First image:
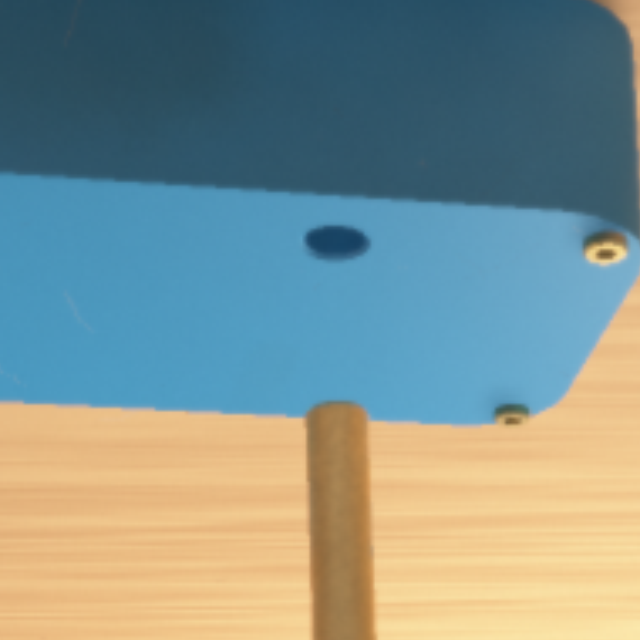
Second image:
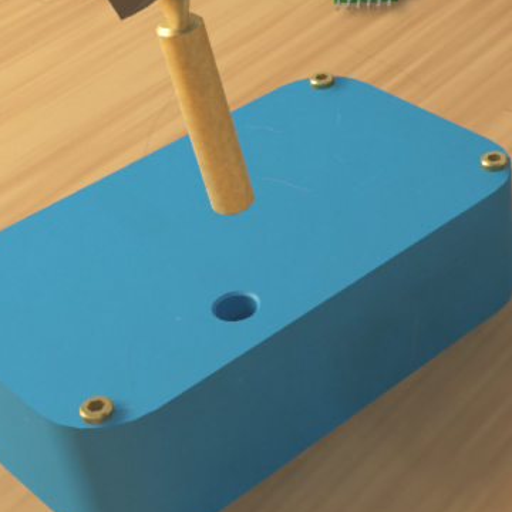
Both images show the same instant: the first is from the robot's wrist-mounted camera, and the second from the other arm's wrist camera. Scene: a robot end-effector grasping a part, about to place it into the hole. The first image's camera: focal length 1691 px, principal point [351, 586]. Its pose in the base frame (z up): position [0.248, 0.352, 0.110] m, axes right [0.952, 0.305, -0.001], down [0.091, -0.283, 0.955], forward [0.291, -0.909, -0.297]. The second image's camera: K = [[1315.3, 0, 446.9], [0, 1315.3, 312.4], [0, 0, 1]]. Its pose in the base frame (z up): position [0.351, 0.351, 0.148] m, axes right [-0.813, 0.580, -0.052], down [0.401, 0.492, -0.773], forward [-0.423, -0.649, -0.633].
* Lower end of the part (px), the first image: [336, 408]
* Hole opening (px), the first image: [334, 243]
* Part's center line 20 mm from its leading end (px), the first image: [343, 612]
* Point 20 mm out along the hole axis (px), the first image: [334, 425]
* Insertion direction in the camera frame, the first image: [0.00, -0.95, 0.30]
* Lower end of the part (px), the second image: [234, 205]
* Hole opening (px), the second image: [235, 305]
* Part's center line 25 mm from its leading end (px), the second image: [184, 41]
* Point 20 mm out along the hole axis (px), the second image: [213, 195]
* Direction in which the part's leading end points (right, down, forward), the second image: [0.16, 0.78, 0.60]
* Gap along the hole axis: 20 mm
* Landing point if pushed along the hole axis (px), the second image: [255, 316]
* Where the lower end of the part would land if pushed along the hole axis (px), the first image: [337, 222]
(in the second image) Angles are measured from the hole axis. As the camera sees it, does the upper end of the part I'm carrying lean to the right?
No
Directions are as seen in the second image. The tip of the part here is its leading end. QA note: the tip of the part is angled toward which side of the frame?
Right
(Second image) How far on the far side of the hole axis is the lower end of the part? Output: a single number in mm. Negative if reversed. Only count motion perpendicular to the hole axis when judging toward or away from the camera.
-3
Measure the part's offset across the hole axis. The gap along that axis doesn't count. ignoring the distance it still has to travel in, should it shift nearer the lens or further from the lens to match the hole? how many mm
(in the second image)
further from the lens, 3 mm
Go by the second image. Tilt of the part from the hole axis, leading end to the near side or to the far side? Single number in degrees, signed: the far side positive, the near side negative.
-3
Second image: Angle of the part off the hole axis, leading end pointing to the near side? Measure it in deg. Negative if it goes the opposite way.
3
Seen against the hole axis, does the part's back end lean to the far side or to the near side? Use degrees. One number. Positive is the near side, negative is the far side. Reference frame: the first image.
-6
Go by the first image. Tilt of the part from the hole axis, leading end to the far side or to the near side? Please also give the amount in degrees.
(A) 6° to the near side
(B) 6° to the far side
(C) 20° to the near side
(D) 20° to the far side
A
